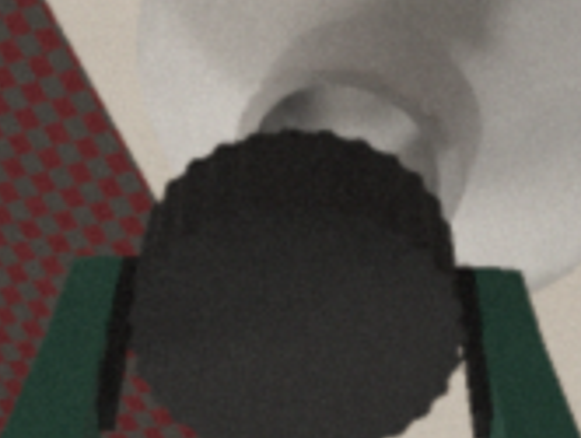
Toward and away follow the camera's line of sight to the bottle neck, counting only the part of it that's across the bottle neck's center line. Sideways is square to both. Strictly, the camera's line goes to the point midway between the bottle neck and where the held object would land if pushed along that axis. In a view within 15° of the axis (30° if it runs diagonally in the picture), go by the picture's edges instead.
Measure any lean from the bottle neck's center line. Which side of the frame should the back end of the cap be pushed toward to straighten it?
Left

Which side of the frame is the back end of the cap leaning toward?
Right

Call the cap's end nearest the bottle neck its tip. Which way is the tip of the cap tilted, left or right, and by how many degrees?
Left, 16.1 degrees
